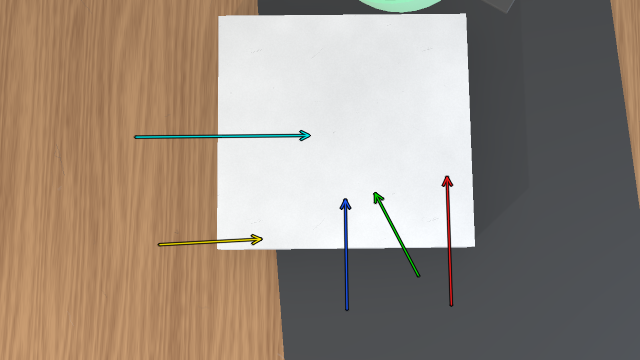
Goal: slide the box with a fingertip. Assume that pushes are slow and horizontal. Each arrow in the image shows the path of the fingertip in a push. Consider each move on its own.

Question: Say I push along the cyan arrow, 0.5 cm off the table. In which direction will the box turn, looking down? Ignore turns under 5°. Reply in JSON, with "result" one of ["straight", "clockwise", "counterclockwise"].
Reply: {"result": "straight"}

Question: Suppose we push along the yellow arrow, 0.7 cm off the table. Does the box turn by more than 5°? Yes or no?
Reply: Yes

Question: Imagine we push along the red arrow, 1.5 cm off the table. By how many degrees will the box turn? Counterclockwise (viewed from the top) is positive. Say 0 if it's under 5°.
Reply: 22
